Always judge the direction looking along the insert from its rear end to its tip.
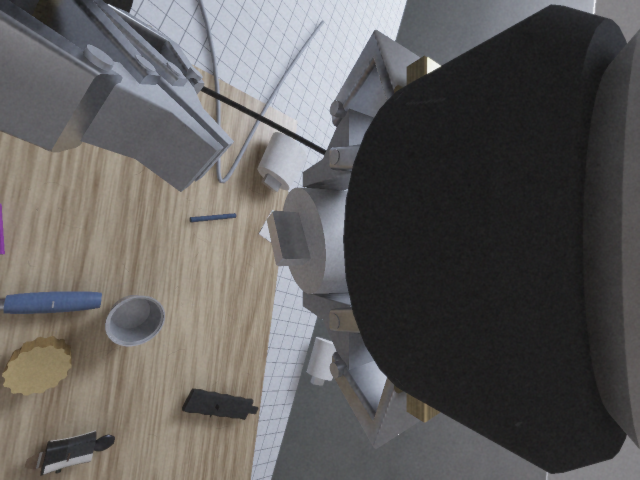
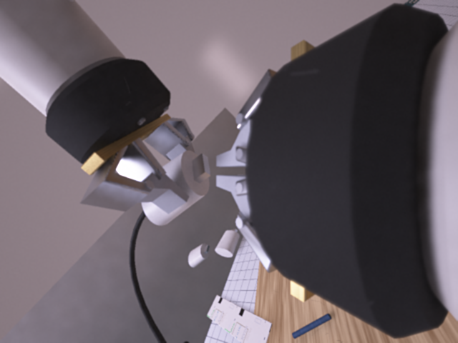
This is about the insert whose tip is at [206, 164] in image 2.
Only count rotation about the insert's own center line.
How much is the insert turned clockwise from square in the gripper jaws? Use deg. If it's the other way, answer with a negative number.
28

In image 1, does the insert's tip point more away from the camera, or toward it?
Toward
